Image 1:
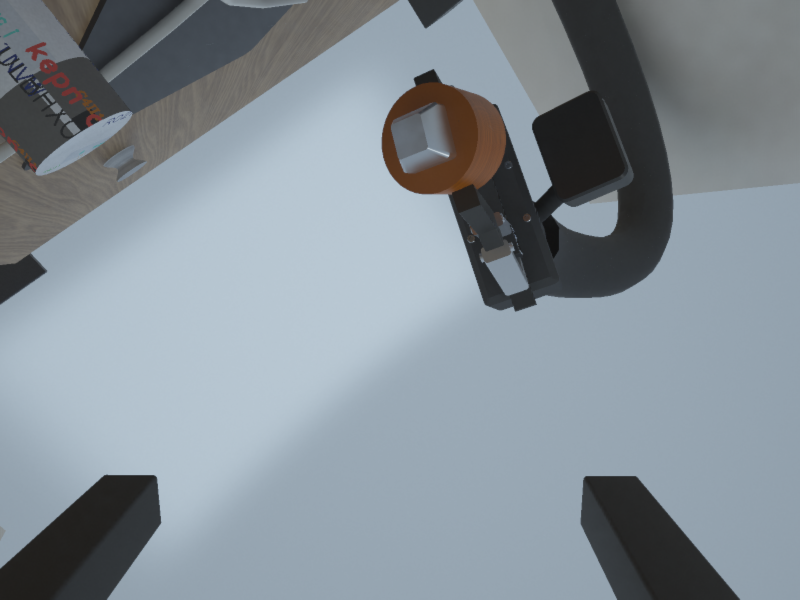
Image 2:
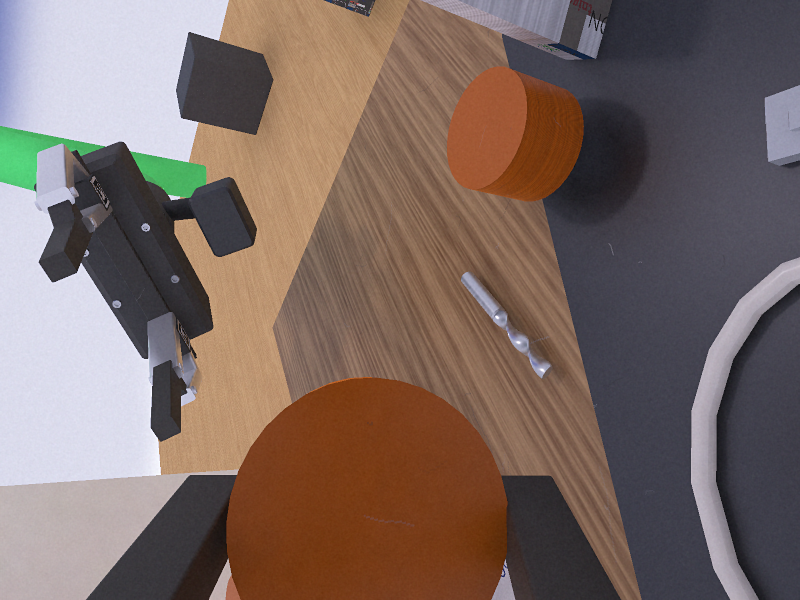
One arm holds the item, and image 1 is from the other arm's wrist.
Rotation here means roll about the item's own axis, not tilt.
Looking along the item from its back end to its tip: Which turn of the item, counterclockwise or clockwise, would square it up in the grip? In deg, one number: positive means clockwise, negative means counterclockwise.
8
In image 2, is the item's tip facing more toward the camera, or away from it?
away
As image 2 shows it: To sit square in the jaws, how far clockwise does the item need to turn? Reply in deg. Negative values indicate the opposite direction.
8
